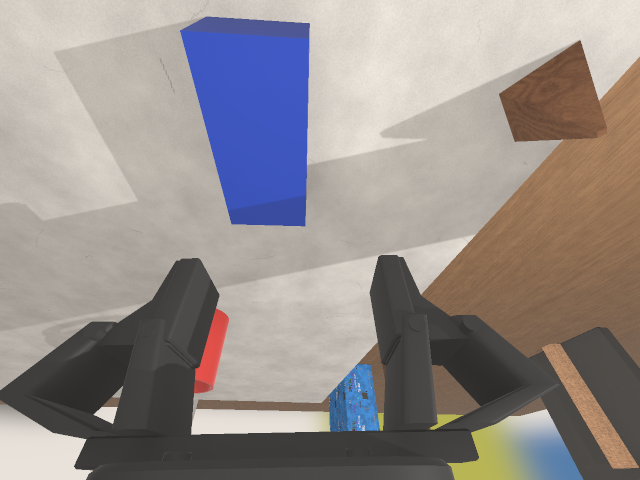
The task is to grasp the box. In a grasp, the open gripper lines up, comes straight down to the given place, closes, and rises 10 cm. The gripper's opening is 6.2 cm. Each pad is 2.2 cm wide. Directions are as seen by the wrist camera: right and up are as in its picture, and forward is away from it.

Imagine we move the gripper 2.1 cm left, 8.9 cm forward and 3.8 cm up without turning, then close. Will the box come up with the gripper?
Yes

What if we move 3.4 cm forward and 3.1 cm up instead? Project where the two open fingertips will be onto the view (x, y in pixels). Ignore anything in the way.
(238, 208) and (359, 206)

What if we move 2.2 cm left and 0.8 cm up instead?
(154, 257) and (317, 254)
